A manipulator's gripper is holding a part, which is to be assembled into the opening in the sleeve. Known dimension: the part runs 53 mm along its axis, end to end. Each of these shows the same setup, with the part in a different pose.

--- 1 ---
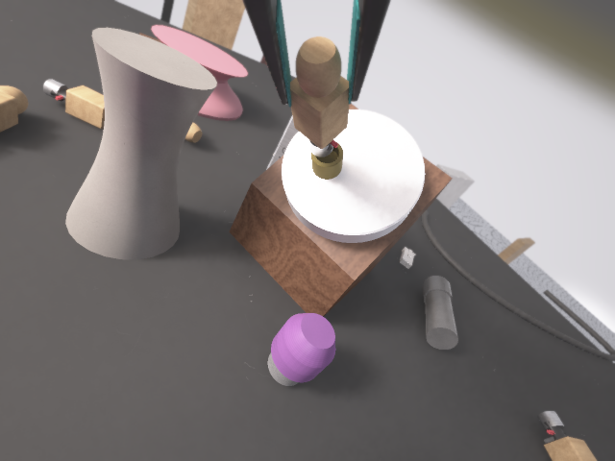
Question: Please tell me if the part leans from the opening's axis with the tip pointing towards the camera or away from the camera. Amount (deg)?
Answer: 0 degrees
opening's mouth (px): [327, 152]
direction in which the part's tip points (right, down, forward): [0.07, 0.32, 0.95]
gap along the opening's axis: 2 mm

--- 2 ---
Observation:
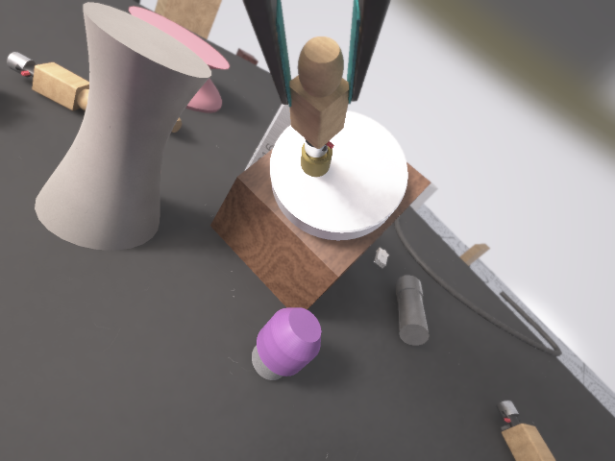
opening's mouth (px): [317, 150]
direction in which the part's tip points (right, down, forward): [0.00, 0.32, 0.95]
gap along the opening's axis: 4 mm

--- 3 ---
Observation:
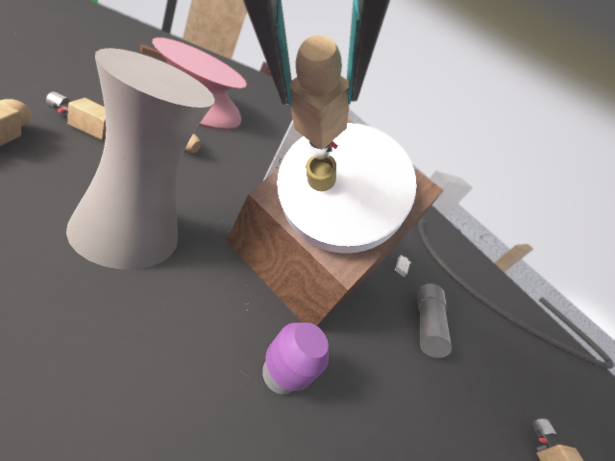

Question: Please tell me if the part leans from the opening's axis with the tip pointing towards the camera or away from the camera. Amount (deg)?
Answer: towards, 1 degree
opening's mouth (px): [321, 165]
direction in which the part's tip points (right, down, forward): [0.06, 0.35, 0.93]
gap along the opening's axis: 8 mm

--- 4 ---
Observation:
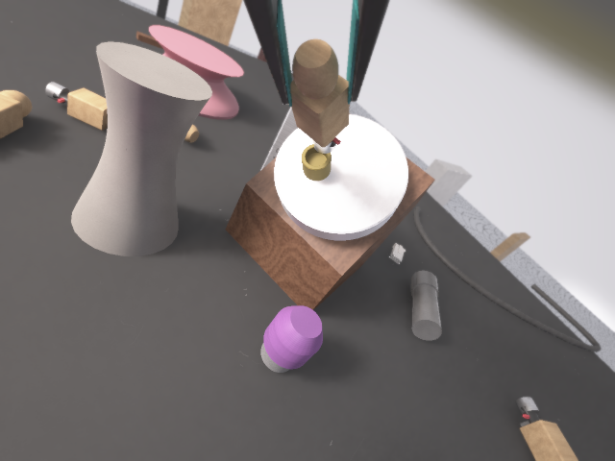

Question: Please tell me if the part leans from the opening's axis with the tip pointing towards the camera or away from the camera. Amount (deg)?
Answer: away, 3 degrees
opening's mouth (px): [316, 156]
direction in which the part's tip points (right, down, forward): [0.13, 0.26, 0.96]
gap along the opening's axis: 11 mm

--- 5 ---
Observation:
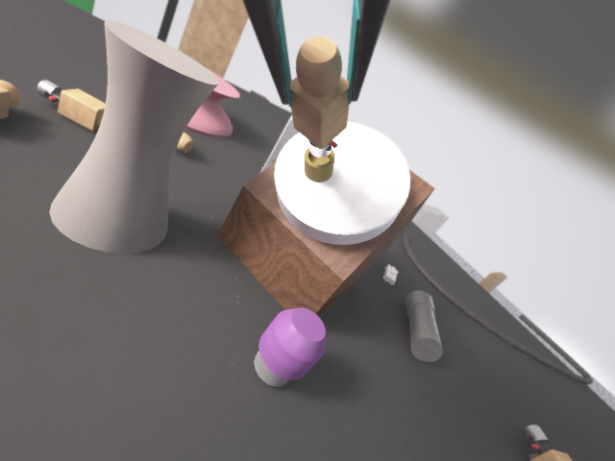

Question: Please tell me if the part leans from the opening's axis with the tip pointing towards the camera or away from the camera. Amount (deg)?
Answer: away, 6 degrees
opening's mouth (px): [319, 155]
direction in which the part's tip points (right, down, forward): [0.06, 0.33, 0.94]
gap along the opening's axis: 8 mm

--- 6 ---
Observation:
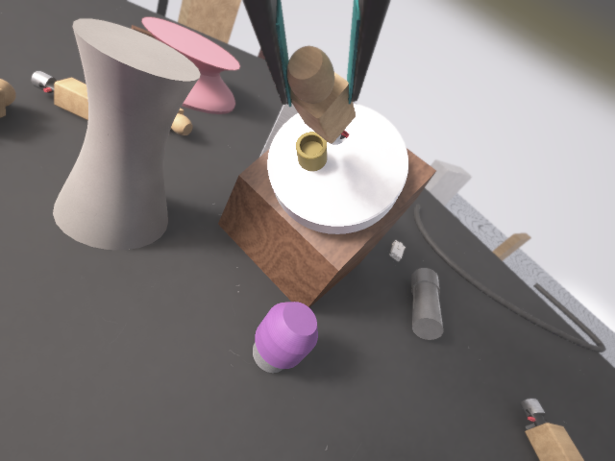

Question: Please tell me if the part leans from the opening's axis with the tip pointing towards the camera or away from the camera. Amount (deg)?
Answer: away, 11 degrees
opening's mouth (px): [311, 144]
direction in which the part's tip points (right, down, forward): [0.28, 0.12, 0.95]
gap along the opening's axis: 3 mm

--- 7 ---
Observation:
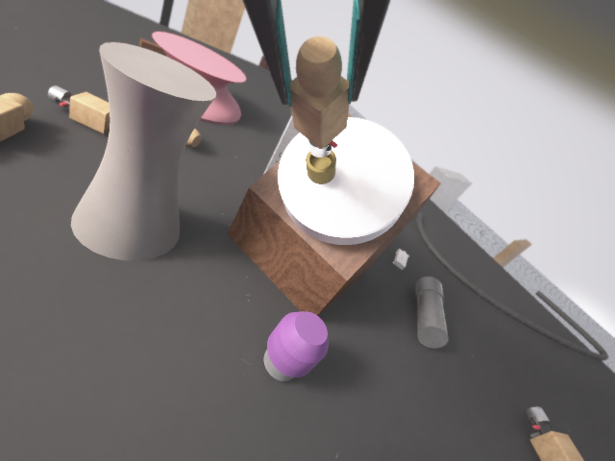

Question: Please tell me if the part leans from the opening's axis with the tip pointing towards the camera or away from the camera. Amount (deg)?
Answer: 0 degrees
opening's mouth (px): [320, 159]
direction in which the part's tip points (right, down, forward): [0.06, 0.33, 0.94]
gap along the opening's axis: 9 mm

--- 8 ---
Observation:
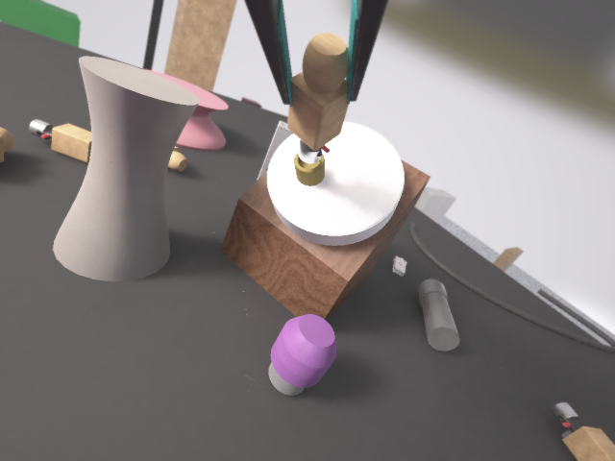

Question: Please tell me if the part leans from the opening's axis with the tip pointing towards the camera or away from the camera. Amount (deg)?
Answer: towards, 1 degree
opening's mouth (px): [309, 159]
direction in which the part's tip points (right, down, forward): [-0.11, 0.43, 0.90]
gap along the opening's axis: 9 mm
